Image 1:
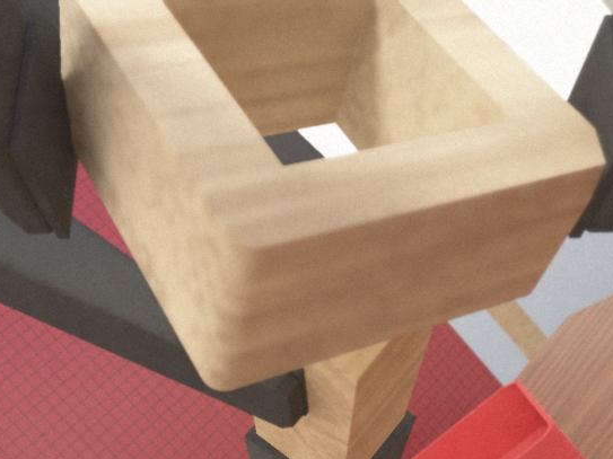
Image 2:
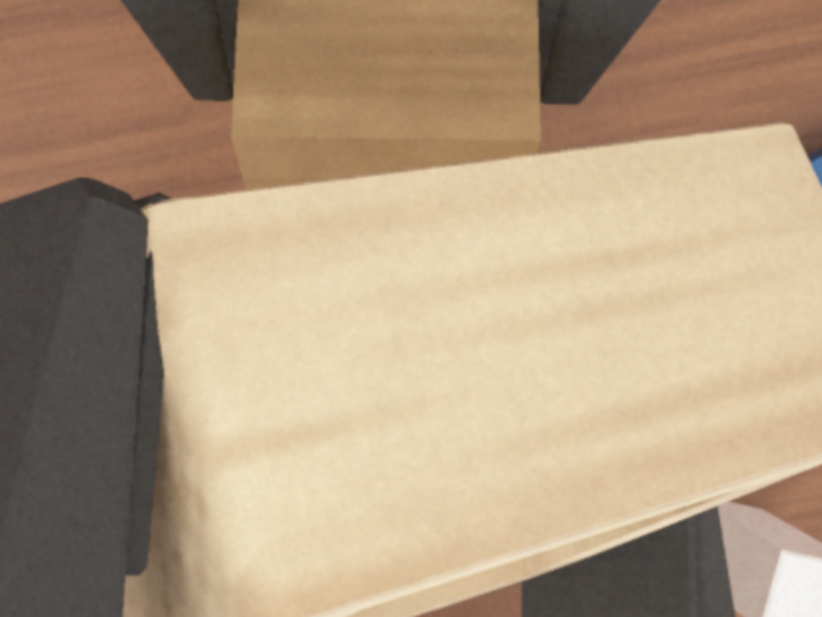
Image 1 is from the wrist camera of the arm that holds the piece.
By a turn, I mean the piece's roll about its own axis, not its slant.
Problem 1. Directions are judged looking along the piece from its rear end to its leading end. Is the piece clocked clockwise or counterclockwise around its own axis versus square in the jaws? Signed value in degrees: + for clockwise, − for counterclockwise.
-30
